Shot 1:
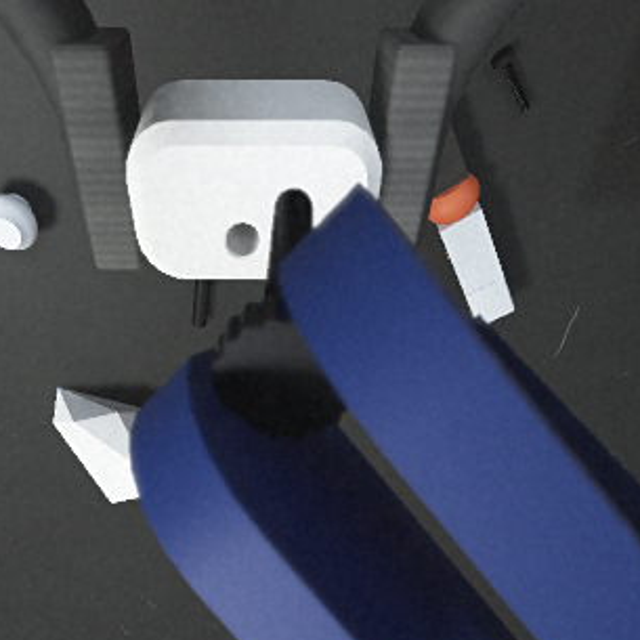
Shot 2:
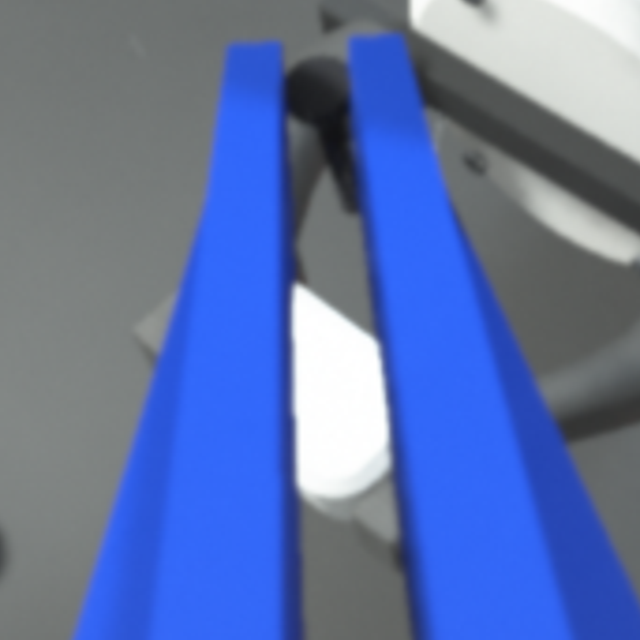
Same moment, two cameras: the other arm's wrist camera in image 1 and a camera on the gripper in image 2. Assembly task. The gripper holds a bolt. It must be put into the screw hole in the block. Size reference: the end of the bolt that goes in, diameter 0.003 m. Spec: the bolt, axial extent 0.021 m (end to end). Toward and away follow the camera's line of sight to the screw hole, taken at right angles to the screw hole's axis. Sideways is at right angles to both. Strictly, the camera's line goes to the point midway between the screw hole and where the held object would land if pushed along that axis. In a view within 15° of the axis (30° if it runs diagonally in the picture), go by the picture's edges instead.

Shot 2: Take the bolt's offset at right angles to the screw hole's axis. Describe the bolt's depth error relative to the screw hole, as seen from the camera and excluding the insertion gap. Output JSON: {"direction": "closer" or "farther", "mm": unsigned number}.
{"direction": "farther", "mm": 3.3}
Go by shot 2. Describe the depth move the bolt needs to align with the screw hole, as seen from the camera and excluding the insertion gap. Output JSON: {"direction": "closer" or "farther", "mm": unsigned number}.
{"direction": "closer", "mm": 3.3}
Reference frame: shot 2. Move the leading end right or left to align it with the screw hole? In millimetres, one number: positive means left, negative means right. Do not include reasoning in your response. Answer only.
18.1
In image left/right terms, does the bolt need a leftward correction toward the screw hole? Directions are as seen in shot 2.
Yes
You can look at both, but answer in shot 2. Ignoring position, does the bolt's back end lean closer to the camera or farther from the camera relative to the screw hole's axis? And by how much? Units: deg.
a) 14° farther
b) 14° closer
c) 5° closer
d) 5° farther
d
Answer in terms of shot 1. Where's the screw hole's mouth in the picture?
(243, 241)
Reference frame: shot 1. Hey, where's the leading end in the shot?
(293, 208)
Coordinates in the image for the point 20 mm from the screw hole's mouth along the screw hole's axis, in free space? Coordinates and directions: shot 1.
(240, 332)
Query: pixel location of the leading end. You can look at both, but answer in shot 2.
(354, 204)
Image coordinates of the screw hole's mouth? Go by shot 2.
(270, 389)
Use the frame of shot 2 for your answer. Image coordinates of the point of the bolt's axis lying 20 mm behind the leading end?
(320, 92)
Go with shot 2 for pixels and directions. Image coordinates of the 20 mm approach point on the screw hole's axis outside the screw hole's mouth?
(232, 332)
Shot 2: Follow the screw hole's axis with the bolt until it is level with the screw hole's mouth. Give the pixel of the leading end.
(390, 307)
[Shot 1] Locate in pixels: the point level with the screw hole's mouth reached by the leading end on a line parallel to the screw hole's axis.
(281, 78)
